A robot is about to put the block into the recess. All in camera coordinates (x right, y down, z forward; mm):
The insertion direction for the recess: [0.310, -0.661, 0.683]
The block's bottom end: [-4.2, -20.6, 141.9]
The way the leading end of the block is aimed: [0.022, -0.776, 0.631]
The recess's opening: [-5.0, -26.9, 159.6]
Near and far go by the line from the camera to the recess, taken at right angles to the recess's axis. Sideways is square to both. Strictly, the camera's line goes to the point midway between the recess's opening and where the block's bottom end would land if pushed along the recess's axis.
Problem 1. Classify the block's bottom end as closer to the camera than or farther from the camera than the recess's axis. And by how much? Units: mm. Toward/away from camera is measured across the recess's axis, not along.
9.6 mm closer
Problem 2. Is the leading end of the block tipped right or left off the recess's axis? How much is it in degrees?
18.1 deg left
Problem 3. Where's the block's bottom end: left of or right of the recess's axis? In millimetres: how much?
2.0 mm right
